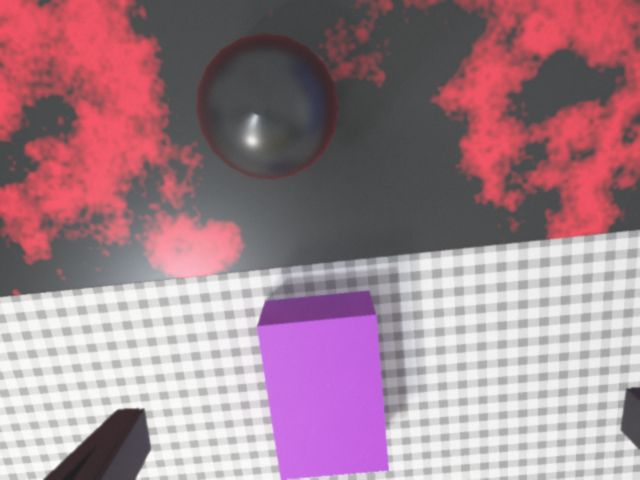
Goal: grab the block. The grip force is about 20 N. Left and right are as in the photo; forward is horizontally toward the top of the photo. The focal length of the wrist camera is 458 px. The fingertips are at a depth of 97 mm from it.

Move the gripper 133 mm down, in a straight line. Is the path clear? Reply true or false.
false
